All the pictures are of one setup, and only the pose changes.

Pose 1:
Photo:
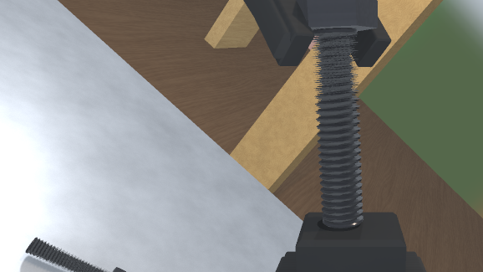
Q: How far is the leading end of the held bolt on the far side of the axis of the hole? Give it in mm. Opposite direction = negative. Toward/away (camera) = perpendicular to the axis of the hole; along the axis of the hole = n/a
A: 1

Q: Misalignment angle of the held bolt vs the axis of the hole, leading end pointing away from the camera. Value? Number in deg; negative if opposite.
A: 0

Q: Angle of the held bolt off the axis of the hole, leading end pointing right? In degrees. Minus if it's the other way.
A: 2

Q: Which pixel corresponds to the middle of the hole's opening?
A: [338, 223]

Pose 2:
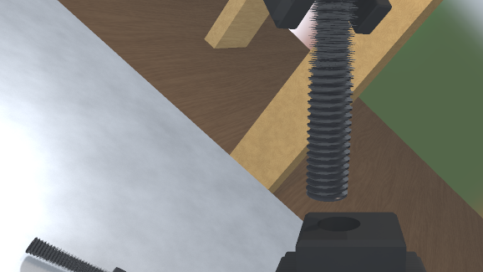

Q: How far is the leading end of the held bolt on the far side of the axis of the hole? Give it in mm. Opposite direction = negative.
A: 1

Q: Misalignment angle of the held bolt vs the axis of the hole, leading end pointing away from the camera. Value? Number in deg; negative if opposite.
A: 4

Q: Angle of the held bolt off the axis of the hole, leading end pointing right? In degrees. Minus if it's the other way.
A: -3

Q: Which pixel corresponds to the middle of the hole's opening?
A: [338, 223]

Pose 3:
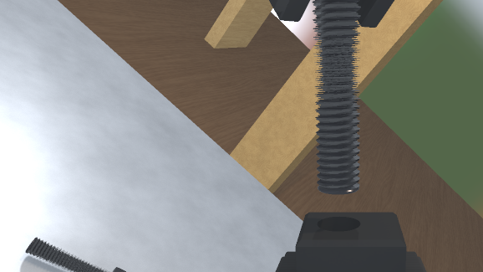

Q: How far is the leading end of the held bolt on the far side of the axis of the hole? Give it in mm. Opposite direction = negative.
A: 0

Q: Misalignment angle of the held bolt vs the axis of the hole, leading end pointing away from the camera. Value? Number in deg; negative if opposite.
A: 0

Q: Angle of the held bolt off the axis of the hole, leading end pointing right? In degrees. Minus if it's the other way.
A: 0

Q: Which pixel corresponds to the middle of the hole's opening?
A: [338, 223]

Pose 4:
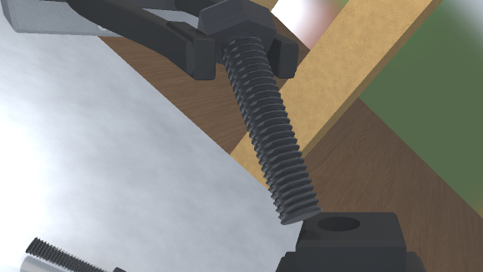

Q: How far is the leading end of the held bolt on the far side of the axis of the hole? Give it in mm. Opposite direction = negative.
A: -10

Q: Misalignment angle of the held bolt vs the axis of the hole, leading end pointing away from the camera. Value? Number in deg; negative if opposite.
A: -26

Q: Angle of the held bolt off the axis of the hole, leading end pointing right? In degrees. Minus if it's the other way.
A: 18

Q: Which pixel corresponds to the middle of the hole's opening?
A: [338, 223]

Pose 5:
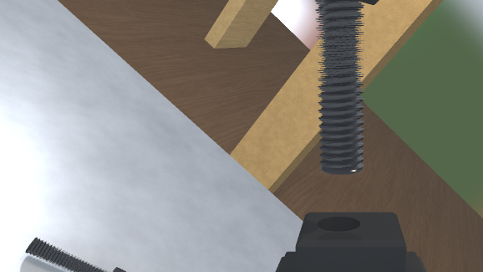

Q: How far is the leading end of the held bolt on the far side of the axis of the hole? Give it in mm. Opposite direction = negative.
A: -1

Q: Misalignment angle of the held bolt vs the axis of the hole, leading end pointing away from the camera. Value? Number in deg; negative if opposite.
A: 2

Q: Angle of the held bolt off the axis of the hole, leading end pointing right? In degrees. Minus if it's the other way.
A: 0

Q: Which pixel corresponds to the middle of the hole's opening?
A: [338, 223]

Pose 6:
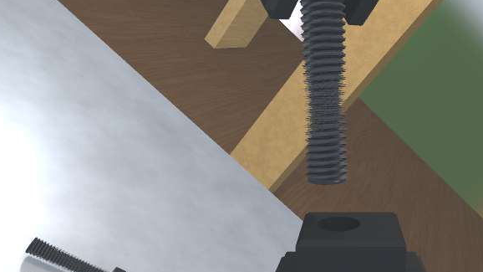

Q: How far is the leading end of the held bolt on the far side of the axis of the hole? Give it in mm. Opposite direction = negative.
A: 5

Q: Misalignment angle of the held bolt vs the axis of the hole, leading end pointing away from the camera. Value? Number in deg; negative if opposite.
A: -5

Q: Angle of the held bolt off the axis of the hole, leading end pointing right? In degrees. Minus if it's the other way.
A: 0

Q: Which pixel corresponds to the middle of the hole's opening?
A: [338, 223]

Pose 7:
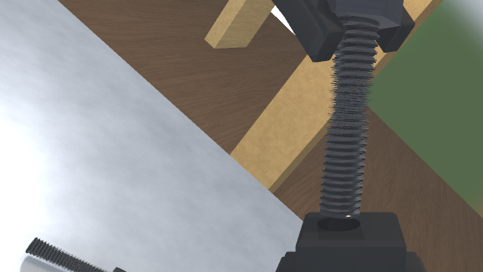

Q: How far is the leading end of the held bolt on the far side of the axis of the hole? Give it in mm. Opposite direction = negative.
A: 0

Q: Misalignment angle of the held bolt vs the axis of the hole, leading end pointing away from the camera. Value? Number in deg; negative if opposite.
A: -4

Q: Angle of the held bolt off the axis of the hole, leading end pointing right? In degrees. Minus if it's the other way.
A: -6

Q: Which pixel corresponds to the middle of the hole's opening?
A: [338, 223]

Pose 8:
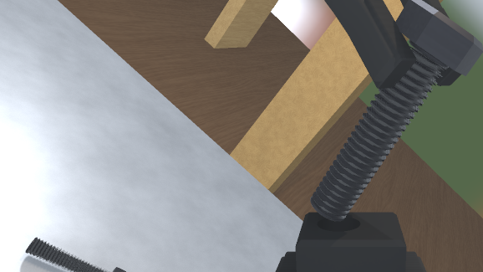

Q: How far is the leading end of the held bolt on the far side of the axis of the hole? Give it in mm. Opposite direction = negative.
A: 6

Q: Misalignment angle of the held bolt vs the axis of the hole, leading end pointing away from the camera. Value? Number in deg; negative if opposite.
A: 12

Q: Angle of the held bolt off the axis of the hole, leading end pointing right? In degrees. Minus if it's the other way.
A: -31

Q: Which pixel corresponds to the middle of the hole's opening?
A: [338, 223]
